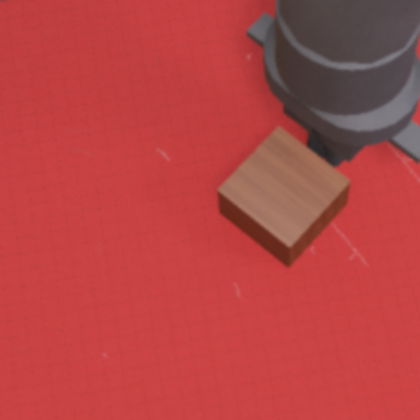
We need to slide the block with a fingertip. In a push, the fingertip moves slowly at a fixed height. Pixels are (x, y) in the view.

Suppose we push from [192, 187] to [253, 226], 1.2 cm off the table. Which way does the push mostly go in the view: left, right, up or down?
right

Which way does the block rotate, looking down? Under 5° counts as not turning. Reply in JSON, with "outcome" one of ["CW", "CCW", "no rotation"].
{"outcome": "CCW"}
